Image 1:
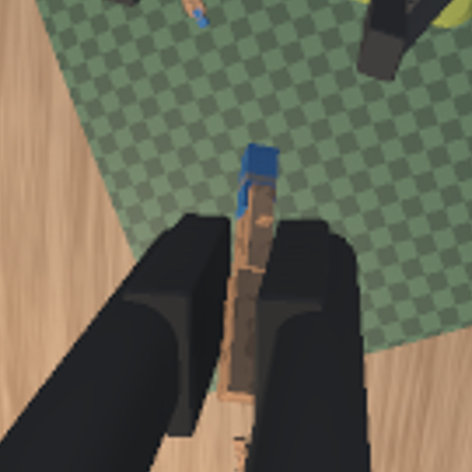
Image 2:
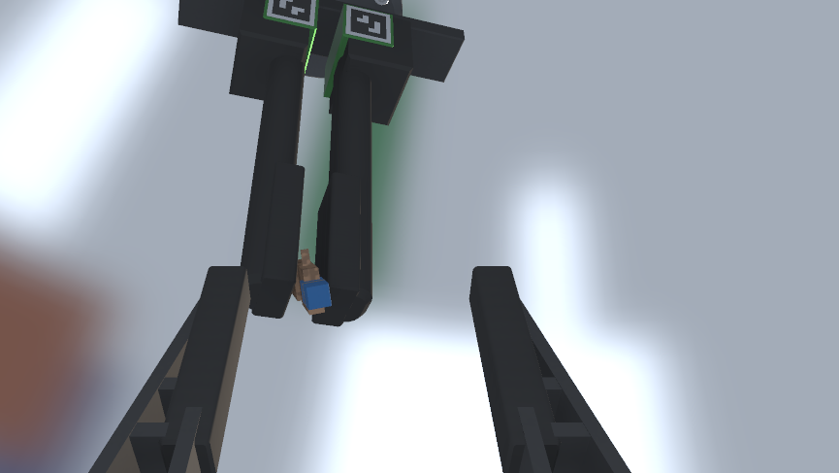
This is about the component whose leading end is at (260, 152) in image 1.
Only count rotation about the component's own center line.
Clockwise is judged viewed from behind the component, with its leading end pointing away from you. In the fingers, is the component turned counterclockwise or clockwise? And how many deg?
18.4° clockwise
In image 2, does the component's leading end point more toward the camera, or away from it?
Toward
